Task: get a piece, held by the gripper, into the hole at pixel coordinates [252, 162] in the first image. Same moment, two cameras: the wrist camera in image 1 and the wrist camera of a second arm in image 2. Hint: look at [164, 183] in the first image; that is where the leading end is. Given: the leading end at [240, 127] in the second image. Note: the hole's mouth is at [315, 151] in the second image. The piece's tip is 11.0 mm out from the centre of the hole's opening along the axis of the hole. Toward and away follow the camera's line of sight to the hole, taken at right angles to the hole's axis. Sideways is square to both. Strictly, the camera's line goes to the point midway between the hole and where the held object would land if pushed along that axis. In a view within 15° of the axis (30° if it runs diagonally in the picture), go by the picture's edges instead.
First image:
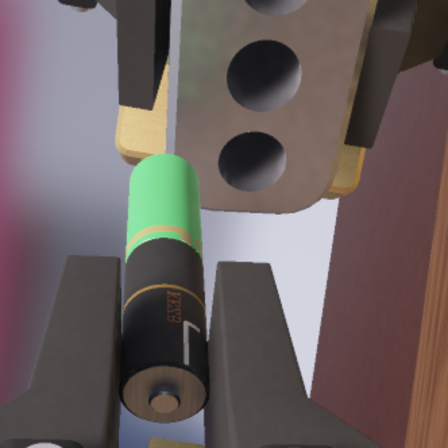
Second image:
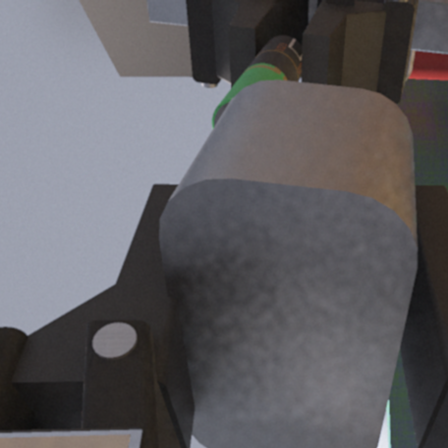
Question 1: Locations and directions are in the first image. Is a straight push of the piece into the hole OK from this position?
Not yet. Tilt the piece's tail end 2 degrees further from the camera, pivoting on its leading end. Shift the piece 14.0 mm to the right and 4.0 mm further from the camera. Then guide it straight in.
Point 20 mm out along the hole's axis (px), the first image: [259, 238]
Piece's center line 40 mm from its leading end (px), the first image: [164, 370]
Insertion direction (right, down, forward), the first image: [-0.01, -0.77, 0.64]
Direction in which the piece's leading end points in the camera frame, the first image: [-0.03, -0.74, 0.67]
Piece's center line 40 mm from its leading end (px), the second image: [281, 63]
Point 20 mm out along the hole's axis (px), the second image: [328, 103]
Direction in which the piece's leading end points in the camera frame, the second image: [-0.12, 0.60, -0.79]
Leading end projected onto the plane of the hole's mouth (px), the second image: [225, 156]
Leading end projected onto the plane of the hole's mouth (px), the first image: [165, 143]
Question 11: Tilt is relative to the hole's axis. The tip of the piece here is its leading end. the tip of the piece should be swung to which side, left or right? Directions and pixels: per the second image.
right
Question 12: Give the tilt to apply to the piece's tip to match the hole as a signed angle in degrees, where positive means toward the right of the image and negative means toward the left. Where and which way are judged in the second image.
+2°
